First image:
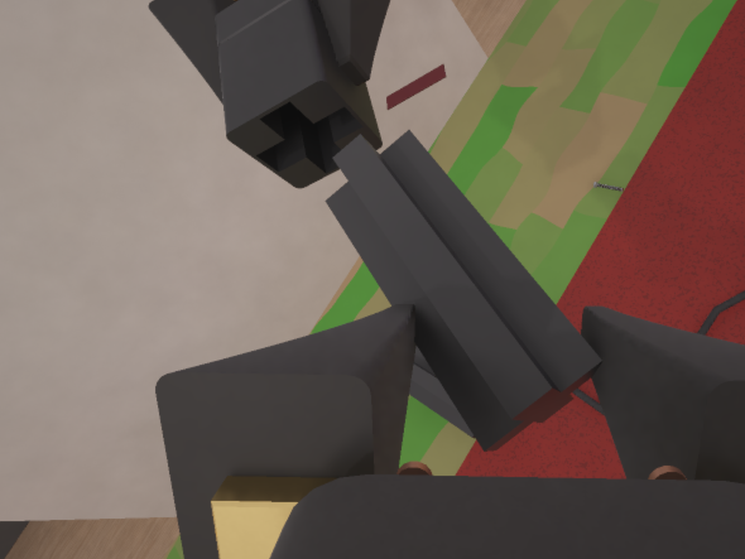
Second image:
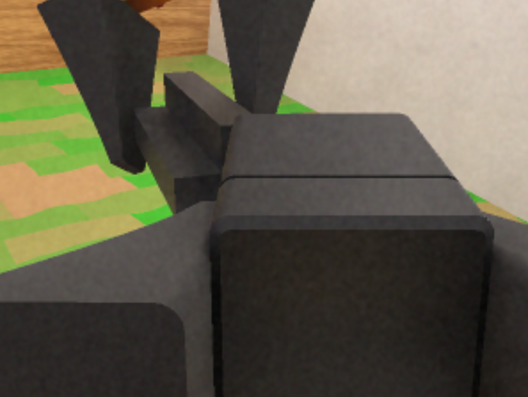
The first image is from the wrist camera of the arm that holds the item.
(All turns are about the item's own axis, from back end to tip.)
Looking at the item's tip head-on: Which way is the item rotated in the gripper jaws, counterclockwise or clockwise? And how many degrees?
clockwise, 23.6°

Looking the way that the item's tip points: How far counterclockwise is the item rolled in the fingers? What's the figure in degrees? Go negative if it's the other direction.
23.6

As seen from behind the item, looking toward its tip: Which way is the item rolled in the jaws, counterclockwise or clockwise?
counterclockwise
